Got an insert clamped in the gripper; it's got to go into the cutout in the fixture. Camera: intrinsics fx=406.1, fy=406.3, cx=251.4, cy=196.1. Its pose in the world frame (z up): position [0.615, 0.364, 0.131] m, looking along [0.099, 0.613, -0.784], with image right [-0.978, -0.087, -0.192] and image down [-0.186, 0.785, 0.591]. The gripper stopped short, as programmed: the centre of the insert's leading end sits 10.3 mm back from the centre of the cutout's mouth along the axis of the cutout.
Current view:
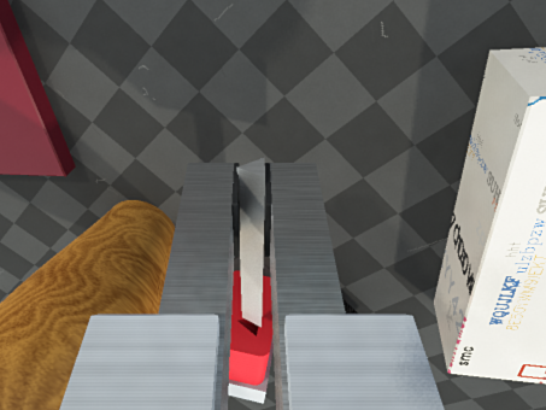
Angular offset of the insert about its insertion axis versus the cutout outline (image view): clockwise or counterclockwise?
counterclockwise
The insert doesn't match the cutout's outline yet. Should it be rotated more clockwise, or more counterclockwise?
It should be rotated more clockwise.
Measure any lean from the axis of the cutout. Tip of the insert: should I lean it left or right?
Left.
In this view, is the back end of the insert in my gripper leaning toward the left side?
Yes
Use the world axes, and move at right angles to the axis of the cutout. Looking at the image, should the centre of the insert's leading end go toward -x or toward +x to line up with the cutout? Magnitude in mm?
1 mm +x
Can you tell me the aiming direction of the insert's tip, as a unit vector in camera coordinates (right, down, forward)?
[0.00, 0.74, 0.67]
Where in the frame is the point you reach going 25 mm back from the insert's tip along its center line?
[255, 278]
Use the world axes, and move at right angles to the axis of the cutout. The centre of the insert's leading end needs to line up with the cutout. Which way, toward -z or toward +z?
-z
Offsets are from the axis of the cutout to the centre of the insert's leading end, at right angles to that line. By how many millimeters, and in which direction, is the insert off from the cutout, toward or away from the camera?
4 mm toward the camera
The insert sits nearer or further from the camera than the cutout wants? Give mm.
Nearer, 4 mm.
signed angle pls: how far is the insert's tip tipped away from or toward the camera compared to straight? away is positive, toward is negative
+5°
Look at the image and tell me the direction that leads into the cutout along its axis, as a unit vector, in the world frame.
[0.00, 1.00, 0.00]
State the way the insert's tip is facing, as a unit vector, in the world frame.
[-0.07, 0.99, -0.09]
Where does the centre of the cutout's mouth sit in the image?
[251, 323]
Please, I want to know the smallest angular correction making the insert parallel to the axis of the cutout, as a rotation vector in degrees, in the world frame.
[5, 0, -4]
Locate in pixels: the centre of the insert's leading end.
[254, 317]
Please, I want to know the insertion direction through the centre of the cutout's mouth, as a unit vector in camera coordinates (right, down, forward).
[-0.09, 0.79, 0.61]
